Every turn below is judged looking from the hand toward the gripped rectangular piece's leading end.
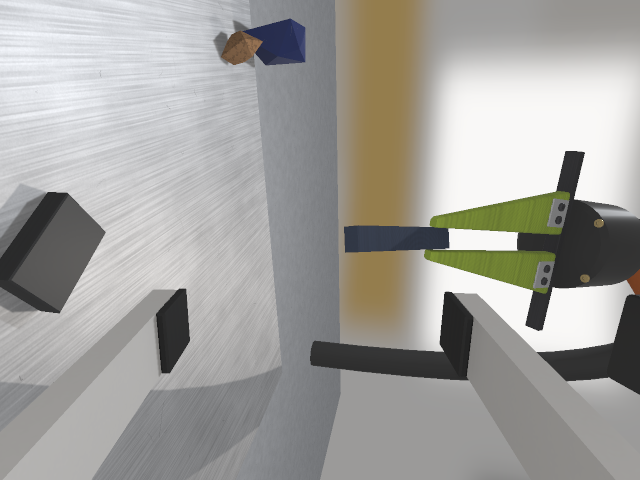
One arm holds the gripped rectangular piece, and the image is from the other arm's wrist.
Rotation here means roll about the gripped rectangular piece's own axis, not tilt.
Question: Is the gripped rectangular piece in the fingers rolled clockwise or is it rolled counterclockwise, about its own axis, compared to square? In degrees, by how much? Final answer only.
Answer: 15° clockwise
